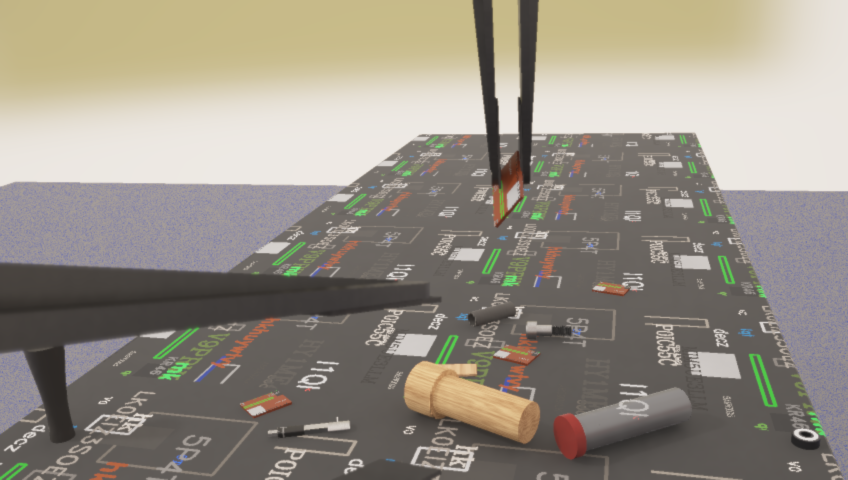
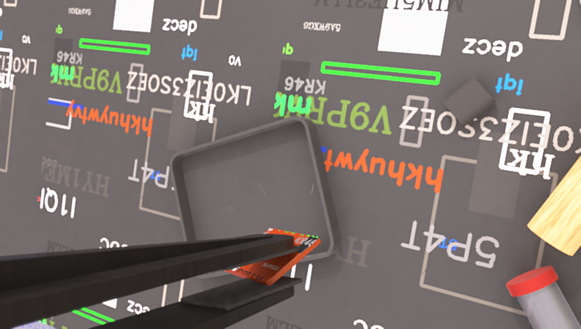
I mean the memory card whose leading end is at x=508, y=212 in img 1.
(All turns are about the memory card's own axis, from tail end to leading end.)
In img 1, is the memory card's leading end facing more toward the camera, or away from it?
toward

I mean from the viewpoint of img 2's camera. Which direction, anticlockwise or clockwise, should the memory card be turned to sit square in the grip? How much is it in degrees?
clockwise, 32°
